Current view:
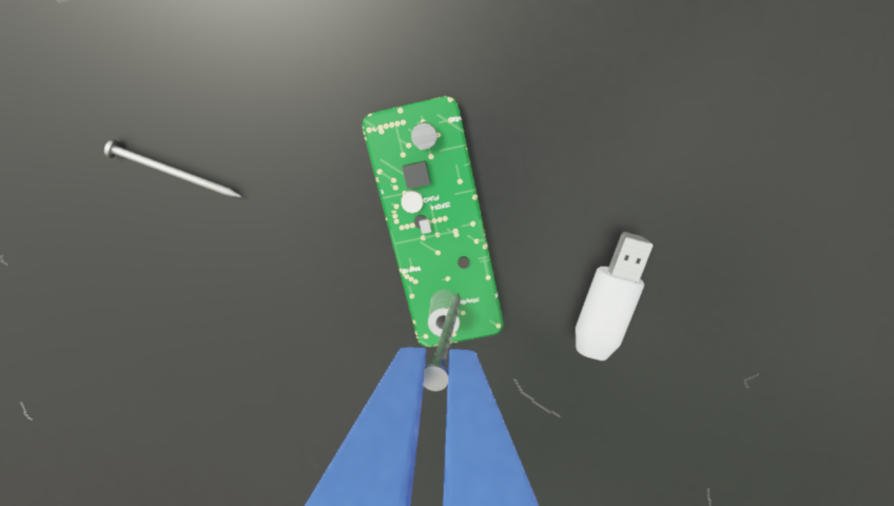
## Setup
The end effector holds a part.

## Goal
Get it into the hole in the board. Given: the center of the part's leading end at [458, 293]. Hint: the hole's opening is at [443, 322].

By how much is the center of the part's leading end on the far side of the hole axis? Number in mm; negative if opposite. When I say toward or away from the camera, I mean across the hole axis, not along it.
-13.5

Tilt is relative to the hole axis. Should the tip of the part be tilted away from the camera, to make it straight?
Yes

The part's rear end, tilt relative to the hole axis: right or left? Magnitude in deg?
6 deg left

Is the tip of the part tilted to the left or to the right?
The tip is tilted to the right.
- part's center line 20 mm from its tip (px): [447, 331]
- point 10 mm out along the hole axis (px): [442, 339]
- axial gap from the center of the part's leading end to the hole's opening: 11.3 mm
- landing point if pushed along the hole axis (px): [458, 277]
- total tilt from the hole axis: 7 deg
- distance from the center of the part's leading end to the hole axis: 13.9 mm
